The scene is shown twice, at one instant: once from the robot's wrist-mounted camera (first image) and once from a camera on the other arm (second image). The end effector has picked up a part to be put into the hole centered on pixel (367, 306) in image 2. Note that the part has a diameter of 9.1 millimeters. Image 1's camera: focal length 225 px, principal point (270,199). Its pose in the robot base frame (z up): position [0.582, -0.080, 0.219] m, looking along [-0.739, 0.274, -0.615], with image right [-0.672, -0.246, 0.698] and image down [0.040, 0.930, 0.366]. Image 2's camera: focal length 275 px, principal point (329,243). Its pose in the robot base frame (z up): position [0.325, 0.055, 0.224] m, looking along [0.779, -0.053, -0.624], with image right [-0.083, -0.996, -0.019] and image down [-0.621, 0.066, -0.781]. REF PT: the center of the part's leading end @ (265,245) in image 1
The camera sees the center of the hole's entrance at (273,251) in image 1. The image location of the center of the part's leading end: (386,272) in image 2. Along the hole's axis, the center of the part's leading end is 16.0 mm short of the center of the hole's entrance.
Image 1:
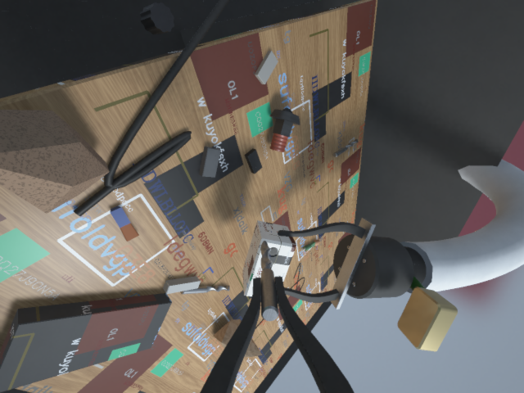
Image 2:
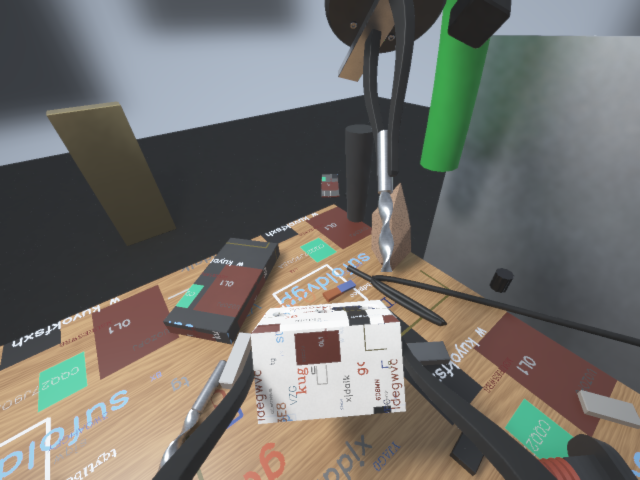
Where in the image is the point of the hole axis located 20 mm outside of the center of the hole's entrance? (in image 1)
(276,263)
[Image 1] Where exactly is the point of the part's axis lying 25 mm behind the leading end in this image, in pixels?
(266,258)
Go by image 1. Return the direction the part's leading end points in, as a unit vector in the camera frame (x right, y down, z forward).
[-0.05, -0.21, 0.98]
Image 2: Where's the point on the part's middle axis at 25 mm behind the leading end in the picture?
(385,230)
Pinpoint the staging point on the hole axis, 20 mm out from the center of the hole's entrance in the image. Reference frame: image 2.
(365,270)
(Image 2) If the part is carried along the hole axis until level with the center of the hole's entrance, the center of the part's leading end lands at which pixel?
(388,298)
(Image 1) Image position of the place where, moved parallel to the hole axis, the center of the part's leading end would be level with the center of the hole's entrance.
(263,236)
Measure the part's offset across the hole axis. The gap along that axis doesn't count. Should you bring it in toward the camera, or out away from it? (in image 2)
In toward the camera
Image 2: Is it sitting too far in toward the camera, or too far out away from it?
Too far out away from it
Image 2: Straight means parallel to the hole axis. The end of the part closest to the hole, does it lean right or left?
It leans left.
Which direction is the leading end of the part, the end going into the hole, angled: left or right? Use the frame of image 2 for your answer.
left
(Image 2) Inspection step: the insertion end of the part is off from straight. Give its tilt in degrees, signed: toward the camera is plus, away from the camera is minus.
8°
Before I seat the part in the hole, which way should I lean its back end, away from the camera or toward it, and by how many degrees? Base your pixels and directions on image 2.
Toward the camera, by 8 degrees.
